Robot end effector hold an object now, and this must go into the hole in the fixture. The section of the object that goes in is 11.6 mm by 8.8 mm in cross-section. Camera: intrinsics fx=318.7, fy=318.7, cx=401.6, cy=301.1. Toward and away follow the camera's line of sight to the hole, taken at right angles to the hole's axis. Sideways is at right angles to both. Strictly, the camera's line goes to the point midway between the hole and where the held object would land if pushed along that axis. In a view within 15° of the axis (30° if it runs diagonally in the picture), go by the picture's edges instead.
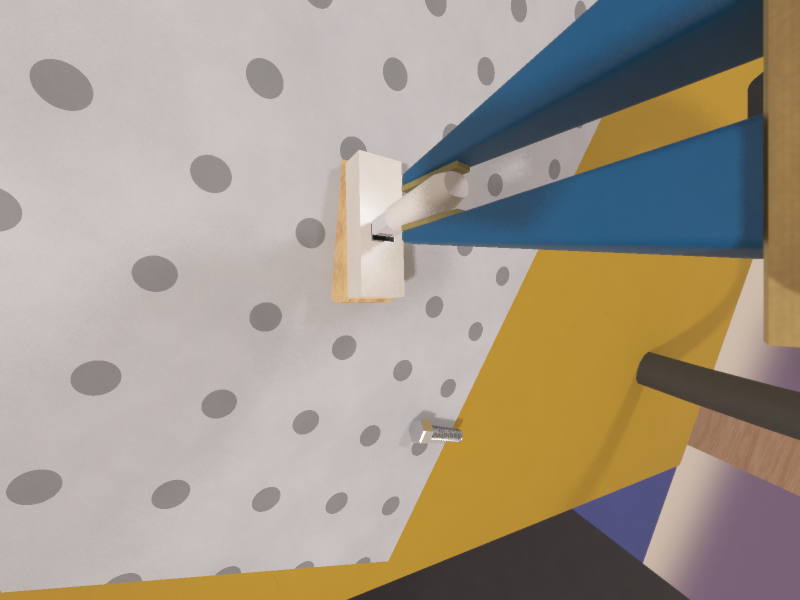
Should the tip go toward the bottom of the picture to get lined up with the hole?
Yes
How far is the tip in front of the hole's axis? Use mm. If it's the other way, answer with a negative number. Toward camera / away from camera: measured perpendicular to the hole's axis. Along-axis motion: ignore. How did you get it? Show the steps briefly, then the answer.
Tip at [382, 229], hole at [383, 233]
Gap along the axis ≈ 4.8 mm
Pushed straight in, it lands at [377, 231]
Its miss has a component of 4.1 px toward the viewer
Scale that way ≈ 1.71 px/mm
Offset = 4.1 / 1.71 = 2.4 mm
Answer: 2.4
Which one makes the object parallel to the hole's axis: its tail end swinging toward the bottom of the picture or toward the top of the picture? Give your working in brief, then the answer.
Tip at [382, 229]
50 mm back along its center line: [452, 187]
If it were straight, that would be at [453, 195]
The difference has a component of 8.3 px toward the top of the picture
At about 2.96 px/mm, that's 8.3 / 2.96 = 2.8 mm
Its tail end leans asin(2.8 / 50) = 3° that way, so its tip points toward the bottom of the picture
Answer: Down
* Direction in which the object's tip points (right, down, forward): [-0.54, 0.11, 0.84]
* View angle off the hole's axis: 33 degrees
